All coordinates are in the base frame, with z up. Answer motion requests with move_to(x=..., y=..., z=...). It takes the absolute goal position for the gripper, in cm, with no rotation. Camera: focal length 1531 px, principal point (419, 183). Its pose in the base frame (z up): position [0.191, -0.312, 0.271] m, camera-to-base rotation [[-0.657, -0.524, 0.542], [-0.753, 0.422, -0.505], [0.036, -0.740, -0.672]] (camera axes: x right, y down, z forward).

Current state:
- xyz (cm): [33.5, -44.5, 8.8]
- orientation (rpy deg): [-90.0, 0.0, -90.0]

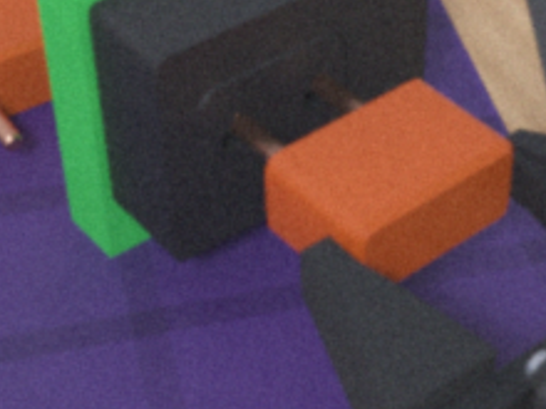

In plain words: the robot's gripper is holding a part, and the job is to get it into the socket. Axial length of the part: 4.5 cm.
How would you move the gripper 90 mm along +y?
move_to(x=33.5, y=-35.5, z=8.8)
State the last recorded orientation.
[-90.0, 0.0, -90.0]
